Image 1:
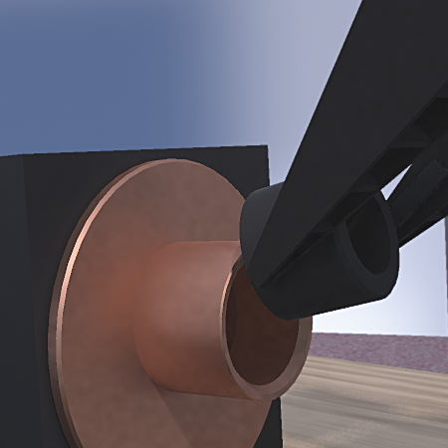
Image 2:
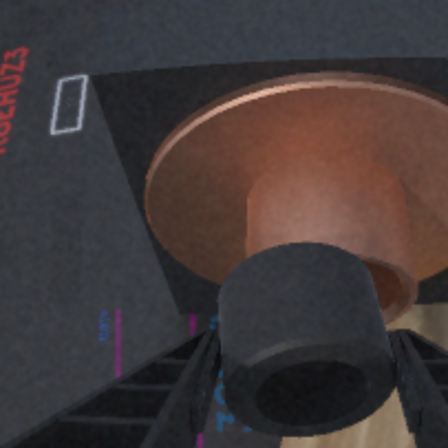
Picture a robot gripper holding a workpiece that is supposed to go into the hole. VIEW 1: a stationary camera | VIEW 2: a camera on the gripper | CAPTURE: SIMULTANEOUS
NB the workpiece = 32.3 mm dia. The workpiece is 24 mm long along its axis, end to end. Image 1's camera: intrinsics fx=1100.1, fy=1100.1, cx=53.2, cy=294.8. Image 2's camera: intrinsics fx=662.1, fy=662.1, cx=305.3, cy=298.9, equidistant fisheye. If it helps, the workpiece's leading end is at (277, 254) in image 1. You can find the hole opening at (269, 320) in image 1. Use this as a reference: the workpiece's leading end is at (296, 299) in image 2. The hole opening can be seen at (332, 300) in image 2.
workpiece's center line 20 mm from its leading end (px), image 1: (353, 233)
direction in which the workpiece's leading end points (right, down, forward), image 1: [-0.74, 0.22, 0.64]
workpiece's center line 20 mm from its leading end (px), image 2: (309, 379)
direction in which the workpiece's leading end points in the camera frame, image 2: [-0.13, -0.74, 0.66]
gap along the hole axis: 0.87 cm
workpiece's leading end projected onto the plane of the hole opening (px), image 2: (295, 263)
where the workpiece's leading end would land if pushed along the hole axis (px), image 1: (246, 254)
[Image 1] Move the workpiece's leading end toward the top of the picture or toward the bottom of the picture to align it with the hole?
down
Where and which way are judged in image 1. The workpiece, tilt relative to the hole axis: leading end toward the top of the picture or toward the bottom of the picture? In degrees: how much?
down, 14°
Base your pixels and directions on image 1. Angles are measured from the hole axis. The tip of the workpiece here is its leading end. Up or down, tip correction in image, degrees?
Up 14°
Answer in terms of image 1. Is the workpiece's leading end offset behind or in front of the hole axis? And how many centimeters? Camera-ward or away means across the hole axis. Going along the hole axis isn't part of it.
in front, 1.03 cm
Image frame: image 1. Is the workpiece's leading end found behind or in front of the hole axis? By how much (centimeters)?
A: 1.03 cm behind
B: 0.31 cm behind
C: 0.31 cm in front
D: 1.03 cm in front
D
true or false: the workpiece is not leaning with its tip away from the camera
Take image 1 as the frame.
true
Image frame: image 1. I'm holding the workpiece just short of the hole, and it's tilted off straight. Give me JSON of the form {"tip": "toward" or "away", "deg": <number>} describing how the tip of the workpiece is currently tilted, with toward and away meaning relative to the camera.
{"tip": "toward", "deg": 4}
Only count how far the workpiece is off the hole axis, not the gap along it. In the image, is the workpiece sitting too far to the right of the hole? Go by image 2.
No
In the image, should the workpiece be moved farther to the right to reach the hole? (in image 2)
Yes
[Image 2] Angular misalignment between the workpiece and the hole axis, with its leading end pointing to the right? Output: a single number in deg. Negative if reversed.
-6
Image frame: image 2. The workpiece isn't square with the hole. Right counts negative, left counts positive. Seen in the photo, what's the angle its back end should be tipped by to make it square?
6°
